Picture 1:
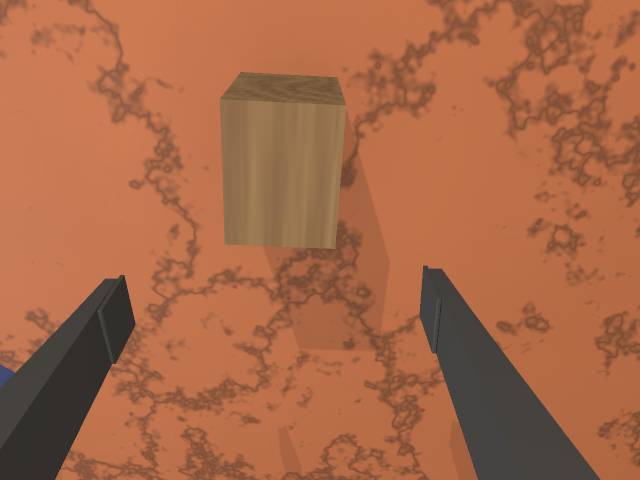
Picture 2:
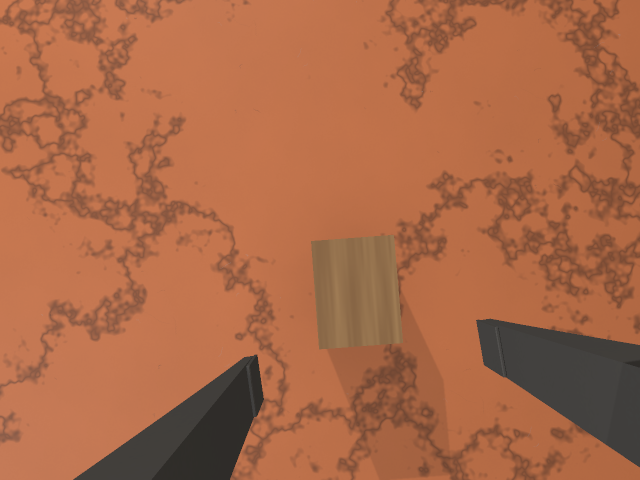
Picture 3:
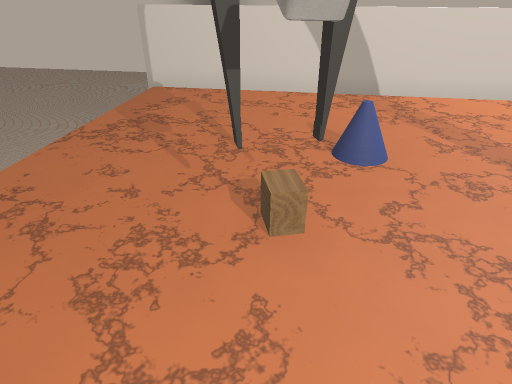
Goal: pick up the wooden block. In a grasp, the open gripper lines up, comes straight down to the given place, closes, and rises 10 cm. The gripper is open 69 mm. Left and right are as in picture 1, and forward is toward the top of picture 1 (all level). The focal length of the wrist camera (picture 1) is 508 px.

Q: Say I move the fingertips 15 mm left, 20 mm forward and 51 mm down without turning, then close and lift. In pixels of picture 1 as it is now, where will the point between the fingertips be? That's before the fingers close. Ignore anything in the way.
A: (235, 150)

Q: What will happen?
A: It's held firmly, and lifts cleanly.

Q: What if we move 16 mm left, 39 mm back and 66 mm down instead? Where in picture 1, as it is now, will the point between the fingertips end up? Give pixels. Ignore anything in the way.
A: (248, 288)

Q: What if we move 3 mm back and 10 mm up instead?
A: (274, 328)
